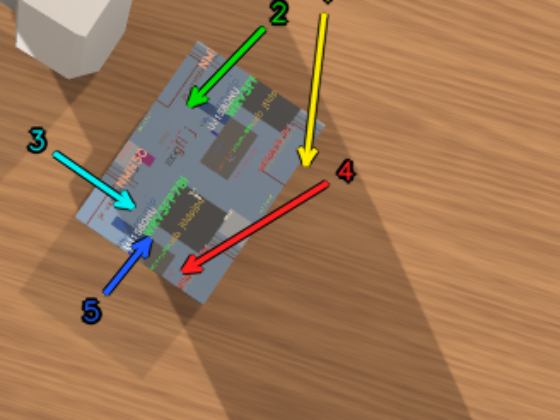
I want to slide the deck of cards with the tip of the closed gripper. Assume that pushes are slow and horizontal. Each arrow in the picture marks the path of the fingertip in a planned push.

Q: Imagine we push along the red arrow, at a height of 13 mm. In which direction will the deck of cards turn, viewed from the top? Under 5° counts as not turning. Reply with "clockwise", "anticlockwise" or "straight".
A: clockwise
